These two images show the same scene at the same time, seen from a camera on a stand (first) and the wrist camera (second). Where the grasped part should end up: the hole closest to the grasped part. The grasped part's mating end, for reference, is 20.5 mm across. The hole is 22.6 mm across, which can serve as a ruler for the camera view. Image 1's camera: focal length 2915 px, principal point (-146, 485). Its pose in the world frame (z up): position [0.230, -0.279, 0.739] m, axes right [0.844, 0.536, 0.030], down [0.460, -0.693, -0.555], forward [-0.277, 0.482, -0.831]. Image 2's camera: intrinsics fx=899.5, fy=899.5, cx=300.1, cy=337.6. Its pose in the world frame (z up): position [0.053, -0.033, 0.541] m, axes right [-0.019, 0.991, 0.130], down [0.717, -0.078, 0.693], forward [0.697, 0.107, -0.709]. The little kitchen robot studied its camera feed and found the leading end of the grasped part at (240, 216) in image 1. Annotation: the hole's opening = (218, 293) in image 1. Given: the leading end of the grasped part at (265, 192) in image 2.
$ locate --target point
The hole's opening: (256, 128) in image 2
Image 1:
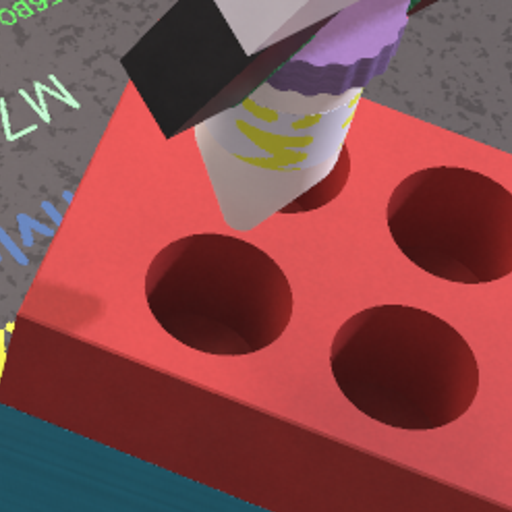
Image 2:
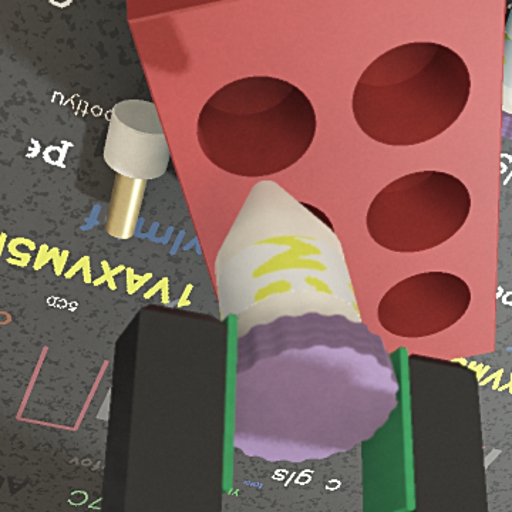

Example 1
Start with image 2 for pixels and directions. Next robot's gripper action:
It's lined up and straight, so guide it straight in.
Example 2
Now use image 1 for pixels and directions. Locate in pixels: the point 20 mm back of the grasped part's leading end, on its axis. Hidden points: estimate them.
(269, 127)
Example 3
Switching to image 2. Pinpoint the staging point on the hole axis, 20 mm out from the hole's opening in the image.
(269, 197)
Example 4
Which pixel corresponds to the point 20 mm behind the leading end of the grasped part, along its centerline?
(280, 271)
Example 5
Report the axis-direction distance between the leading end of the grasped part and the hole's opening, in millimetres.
19.2
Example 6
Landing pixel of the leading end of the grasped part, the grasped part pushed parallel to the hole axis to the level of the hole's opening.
(253, 126)
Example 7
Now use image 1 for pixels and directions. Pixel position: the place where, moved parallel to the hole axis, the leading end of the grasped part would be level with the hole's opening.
(213, 294)
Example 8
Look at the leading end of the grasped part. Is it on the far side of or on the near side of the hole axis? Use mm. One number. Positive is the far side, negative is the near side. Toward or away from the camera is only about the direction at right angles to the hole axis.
-0.5
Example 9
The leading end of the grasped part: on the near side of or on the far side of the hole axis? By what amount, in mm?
0.5 mm to the near side
